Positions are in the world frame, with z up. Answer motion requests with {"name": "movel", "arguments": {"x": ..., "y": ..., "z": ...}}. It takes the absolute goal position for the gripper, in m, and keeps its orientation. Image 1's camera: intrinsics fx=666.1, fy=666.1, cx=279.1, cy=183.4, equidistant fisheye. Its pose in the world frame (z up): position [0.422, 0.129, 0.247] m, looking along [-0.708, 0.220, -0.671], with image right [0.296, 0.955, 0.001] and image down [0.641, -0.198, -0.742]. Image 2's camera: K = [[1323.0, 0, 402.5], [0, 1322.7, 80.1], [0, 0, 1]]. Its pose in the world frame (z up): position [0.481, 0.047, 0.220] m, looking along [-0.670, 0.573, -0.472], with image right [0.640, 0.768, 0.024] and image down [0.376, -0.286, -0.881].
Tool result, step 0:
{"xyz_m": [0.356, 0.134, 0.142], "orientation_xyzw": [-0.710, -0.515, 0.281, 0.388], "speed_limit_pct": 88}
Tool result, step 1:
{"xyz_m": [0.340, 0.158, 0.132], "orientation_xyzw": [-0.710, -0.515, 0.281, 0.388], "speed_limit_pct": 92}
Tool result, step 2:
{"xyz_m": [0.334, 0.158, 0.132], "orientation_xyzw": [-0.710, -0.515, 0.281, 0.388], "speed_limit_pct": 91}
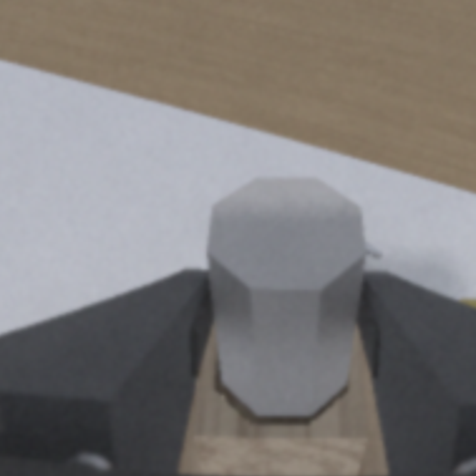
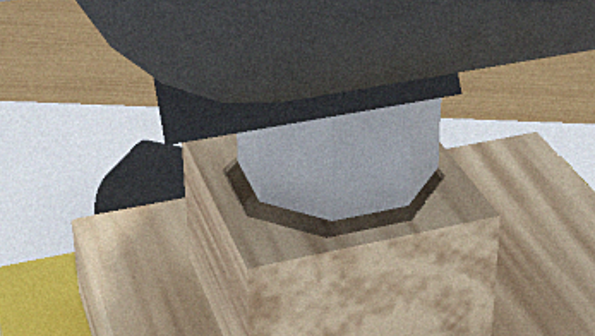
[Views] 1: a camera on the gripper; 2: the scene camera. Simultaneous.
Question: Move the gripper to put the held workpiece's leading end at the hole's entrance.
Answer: {"name": "movel", "arguments": {"x": 0.334, "y": 0.157, "z": 0.130}}
